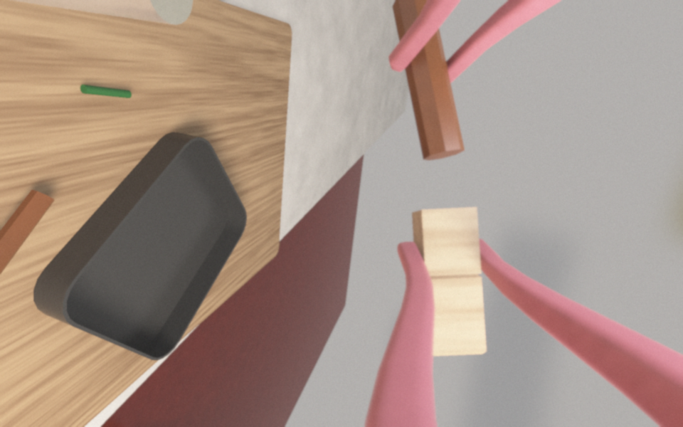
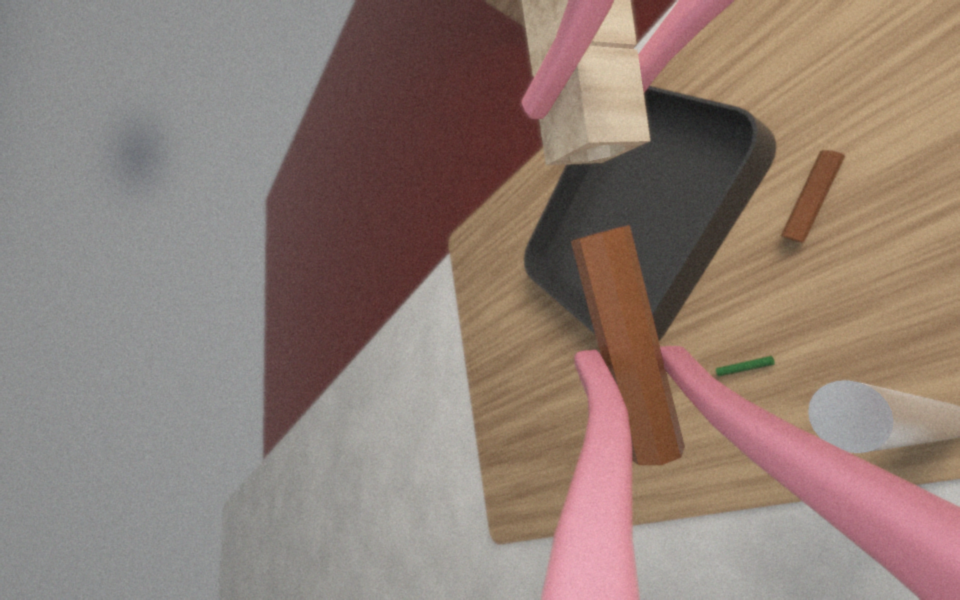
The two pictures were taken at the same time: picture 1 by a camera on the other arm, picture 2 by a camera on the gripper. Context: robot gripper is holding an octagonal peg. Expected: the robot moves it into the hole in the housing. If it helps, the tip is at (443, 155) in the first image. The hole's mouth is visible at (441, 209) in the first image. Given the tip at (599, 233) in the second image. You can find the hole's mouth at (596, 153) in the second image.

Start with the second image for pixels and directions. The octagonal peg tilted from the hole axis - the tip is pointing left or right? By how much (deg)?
left, 6 degrees
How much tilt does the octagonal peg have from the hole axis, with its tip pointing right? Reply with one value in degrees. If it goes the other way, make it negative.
-6
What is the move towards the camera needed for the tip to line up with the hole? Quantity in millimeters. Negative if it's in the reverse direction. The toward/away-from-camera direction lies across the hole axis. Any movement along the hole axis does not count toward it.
-1
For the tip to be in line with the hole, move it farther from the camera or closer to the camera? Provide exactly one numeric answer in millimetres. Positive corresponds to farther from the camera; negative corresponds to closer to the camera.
1
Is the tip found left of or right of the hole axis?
left
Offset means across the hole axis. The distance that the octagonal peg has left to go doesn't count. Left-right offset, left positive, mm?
2 mm
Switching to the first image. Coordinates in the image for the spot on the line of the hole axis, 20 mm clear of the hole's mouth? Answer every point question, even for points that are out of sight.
(438, 148)
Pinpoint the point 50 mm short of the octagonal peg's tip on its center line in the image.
(413, 8)
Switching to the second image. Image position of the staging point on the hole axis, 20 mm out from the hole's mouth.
(608, 242)
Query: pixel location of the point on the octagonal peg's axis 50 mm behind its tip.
(653, 441)
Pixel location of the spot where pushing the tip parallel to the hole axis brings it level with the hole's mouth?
(588, 154)
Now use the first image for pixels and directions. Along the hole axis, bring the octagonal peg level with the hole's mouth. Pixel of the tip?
(447, 209)
